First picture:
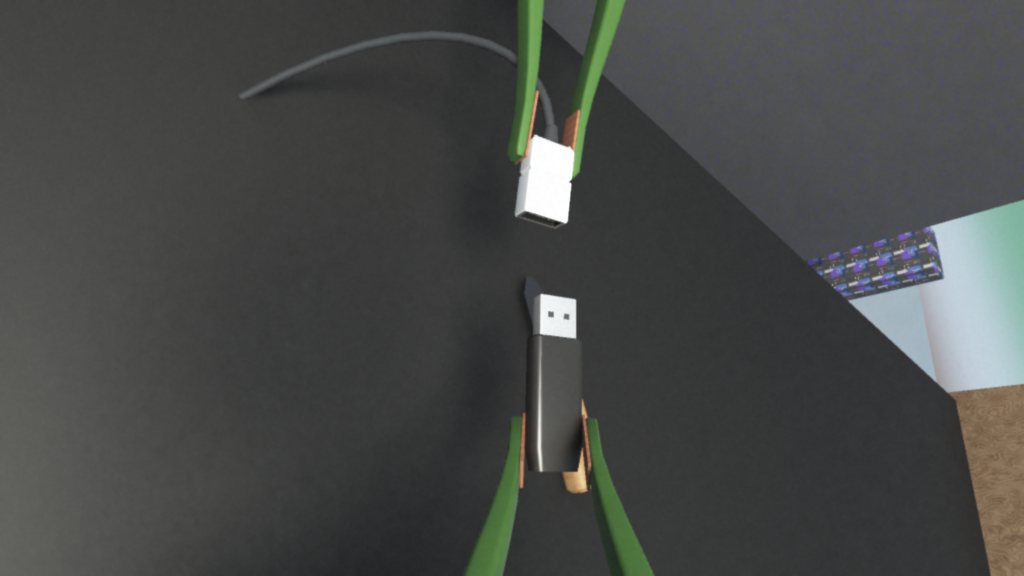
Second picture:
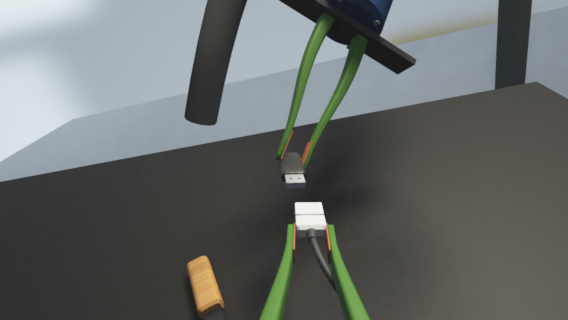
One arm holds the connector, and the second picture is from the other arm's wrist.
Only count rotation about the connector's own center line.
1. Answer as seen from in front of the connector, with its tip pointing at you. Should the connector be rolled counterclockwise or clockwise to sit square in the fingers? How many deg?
29 deg clockwise
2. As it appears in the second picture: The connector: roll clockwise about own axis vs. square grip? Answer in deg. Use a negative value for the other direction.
-29
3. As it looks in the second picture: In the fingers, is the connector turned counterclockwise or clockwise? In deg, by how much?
29 deg counterclockwise
